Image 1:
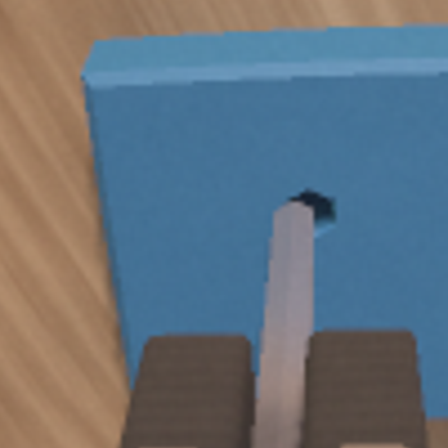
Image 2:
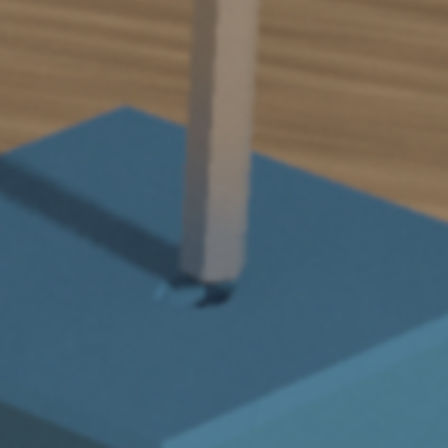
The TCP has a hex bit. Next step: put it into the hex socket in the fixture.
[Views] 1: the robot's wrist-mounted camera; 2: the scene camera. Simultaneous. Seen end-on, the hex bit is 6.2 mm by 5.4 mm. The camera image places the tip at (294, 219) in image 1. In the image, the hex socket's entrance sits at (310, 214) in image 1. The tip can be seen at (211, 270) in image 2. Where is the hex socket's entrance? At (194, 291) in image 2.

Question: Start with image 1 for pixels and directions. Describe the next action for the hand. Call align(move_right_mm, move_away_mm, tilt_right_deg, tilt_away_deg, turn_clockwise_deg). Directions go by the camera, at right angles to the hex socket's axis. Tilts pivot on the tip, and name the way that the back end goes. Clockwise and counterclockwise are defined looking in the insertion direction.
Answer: align(2.2, 0.0, 1, 5, 0)
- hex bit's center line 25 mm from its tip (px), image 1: (289, 310)
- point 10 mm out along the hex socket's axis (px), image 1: (310, 252)
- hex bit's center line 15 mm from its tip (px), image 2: (219, 124)
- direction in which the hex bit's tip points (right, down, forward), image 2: [-0.06, 0.84, 0.54]
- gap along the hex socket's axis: 1.5 mm
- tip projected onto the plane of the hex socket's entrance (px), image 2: (211, 285)
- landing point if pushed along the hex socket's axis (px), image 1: (295, 214)
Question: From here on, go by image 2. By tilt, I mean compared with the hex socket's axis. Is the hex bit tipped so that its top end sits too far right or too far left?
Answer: right
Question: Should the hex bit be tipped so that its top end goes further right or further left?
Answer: left
